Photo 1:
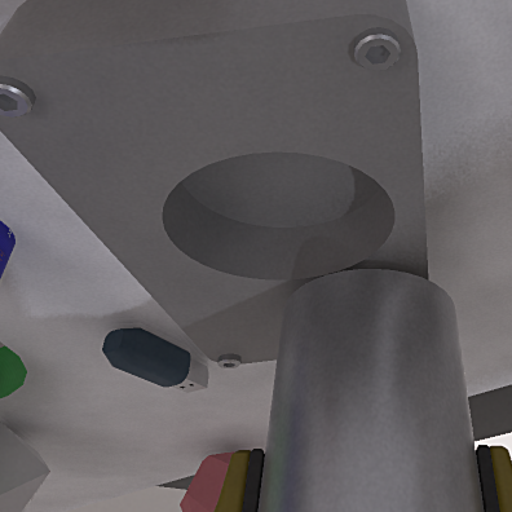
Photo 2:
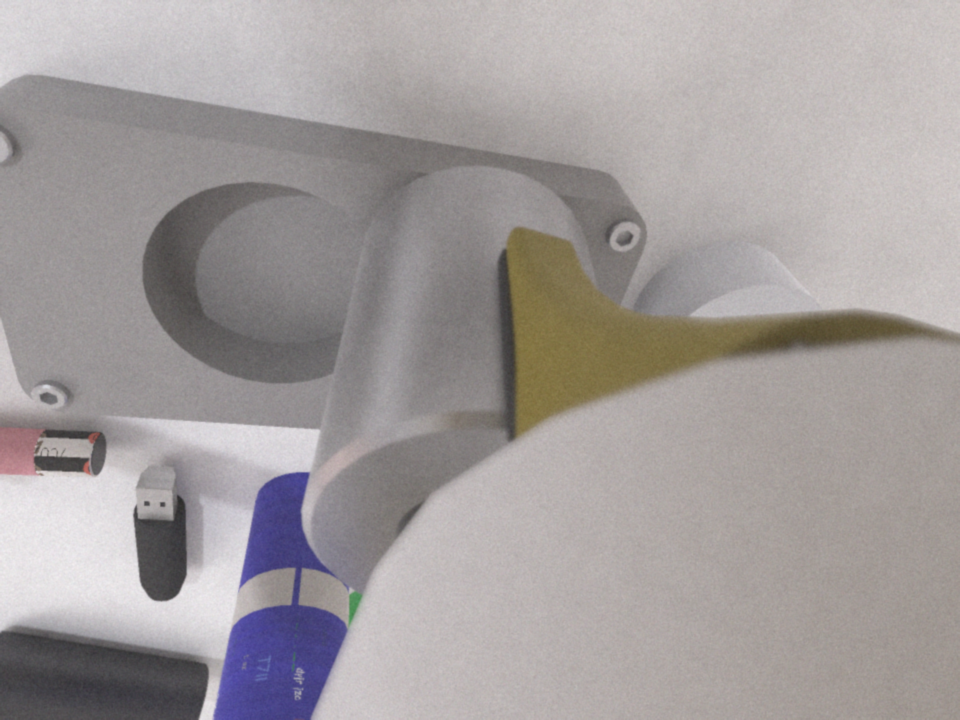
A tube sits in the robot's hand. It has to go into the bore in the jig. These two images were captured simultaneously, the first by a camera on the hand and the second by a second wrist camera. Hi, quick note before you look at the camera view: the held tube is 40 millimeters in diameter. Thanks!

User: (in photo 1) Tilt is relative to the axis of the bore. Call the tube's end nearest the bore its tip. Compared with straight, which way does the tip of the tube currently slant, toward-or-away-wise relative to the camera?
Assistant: Away from the camera

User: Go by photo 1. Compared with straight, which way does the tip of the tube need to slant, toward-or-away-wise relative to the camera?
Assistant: Toward the camera

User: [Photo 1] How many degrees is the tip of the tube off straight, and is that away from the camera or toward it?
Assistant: 5°, away from the camera

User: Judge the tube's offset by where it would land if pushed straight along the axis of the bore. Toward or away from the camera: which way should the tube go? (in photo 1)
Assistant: Toward the camera

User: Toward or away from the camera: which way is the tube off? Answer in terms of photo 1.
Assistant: Away from the camera

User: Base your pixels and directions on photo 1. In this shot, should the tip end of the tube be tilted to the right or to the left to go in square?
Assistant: It should be tilted to the left.

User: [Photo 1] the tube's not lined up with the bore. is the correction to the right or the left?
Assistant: to the left
